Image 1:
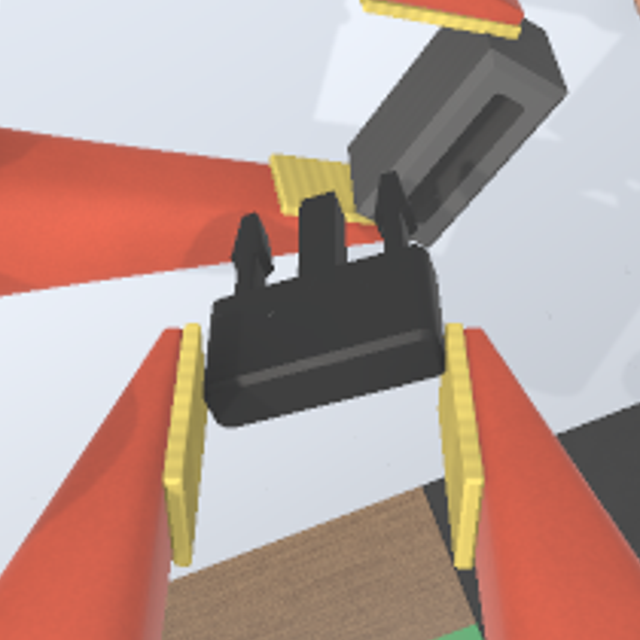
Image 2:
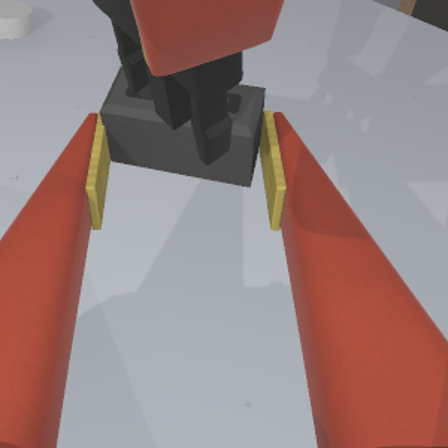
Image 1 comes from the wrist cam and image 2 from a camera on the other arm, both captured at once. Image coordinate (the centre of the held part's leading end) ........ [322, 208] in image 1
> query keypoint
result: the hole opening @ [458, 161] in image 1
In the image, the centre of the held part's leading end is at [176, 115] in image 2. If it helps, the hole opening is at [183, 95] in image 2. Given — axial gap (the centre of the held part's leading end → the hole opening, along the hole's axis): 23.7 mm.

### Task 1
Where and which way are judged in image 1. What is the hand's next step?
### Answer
Tilt the held part's back end 2° right and 5° away from the camera, pivoting on its leading end. Roll it 38° counterclockwise, as seen from its back end. Move the held part 24.2 mm right and 13.4 mm away from the camera. Then slide it straight in.
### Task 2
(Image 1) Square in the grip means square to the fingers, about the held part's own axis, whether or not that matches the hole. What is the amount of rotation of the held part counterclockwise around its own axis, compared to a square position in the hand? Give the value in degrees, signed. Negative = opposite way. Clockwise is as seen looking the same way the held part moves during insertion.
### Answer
19
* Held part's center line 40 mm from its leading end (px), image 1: [323, 369]
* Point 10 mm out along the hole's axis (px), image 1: [466, 195]
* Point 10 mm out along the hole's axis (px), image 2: [181, 68]
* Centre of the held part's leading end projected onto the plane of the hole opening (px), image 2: [182, 182]
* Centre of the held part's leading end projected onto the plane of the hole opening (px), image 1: [315, 126]
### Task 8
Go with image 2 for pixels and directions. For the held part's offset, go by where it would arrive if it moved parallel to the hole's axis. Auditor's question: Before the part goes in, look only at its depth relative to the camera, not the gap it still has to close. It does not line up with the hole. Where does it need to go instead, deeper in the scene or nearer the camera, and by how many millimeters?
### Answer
Deeper in the scene, 27.6 mm
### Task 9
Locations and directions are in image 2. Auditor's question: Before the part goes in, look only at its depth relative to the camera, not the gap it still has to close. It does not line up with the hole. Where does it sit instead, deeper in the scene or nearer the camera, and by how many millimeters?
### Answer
Nearer the camera, 27.6 mm
